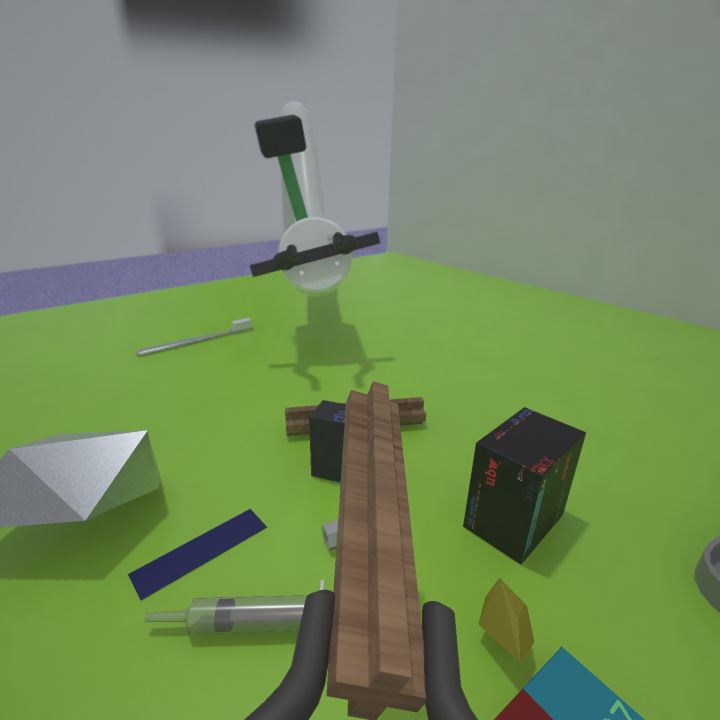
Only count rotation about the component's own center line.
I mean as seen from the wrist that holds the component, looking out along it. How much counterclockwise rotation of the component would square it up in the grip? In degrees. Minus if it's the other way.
18

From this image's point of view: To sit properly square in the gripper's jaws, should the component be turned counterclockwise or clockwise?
counterclockwise

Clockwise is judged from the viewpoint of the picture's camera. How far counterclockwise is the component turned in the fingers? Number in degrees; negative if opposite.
-18

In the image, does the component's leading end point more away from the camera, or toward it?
away

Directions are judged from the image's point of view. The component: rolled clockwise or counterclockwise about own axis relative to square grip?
clockwise
